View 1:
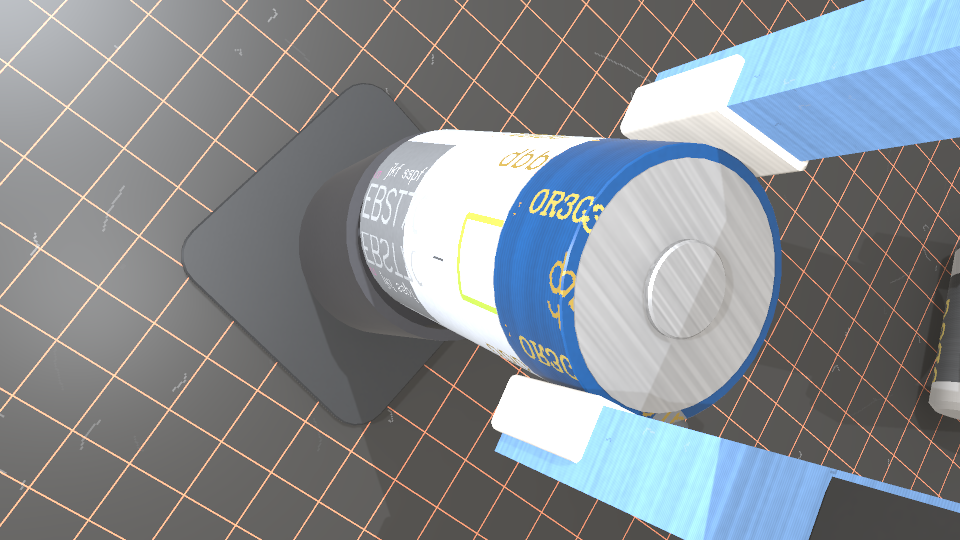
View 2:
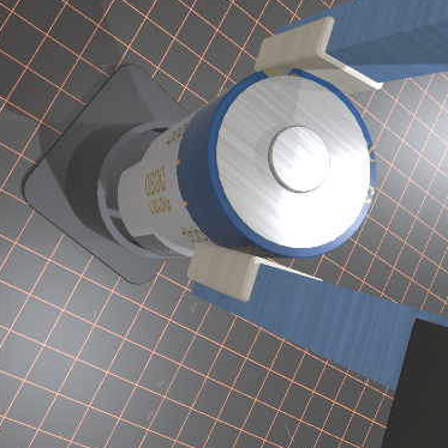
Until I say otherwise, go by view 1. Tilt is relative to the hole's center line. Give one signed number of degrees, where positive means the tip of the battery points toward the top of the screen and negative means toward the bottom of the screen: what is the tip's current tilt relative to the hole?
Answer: 12

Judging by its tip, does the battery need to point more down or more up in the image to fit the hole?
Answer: down

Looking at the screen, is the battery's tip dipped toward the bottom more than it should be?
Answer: No

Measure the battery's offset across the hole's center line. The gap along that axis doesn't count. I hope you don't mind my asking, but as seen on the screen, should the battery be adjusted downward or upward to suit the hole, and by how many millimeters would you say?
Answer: Downward, 2.3 mm

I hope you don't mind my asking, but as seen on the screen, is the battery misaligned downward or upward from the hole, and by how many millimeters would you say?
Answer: Upward, 2.3 mm

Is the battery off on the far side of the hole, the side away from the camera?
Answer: No

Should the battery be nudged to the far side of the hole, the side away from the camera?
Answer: Yes
